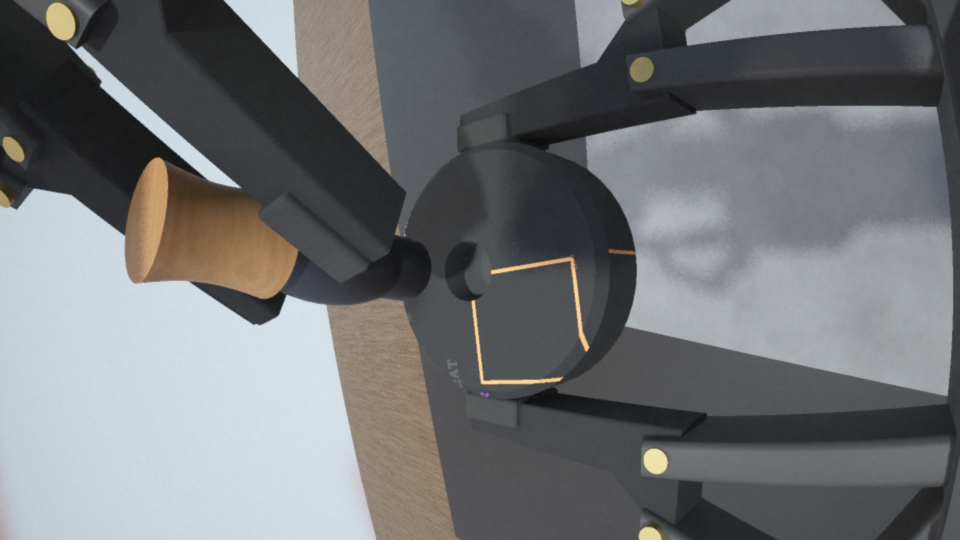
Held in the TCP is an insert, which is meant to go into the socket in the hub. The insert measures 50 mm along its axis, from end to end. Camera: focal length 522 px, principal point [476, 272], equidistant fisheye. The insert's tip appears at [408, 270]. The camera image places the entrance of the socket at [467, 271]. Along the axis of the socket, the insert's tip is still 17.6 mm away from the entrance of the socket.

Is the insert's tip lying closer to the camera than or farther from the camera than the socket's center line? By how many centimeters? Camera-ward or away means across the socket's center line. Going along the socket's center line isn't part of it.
0.04 cm closer

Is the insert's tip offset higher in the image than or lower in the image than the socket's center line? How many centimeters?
0.03 cm higher

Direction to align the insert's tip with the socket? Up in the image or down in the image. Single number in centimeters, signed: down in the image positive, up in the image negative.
0.03

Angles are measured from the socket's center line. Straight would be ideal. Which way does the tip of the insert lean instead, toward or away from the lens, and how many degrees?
Away from the lens, 3°

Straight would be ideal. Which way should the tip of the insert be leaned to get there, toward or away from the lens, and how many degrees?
Toward the lens, 3°
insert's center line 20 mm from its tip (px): [323, 254]
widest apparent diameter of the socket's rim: 60 px
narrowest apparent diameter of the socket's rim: 47 px
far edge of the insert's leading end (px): [387, 270]
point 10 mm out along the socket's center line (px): [434, 271]
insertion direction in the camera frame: [0.62, -0.01, 0.79]
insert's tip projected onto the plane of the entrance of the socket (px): [468, 269]
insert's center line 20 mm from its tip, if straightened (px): [318, 270]
